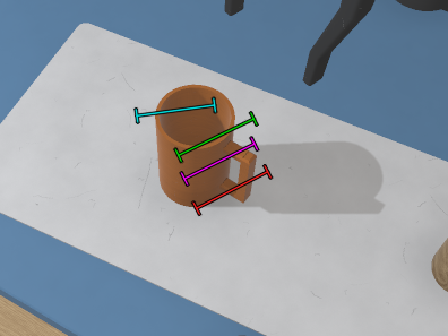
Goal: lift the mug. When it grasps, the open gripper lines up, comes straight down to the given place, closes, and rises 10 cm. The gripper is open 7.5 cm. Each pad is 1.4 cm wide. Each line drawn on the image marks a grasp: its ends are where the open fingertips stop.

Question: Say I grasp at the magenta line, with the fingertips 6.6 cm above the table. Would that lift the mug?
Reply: Yes.
